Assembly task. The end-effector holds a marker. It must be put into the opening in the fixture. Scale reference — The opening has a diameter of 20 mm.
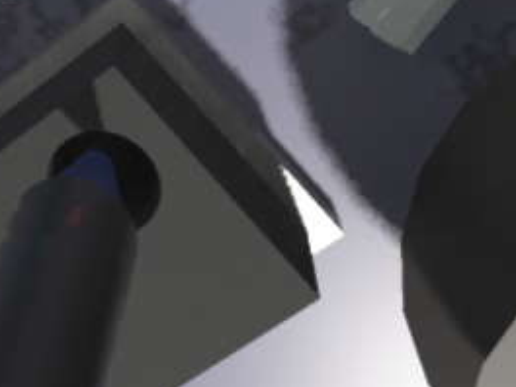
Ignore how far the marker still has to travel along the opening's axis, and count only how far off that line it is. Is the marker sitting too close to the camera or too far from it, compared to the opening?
Too close

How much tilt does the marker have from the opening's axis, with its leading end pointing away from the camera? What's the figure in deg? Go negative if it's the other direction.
-3

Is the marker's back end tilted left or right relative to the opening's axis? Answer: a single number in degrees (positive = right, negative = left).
-4

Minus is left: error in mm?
-1.3 mm

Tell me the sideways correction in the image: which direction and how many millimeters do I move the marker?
Right, 1.3 mm
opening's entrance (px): (103, 184)
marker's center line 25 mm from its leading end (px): (77, 225)
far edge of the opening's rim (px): (93, 235)

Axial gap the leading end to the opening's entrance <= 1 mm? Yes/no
yes
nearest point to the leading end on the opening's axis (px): (102, 184)
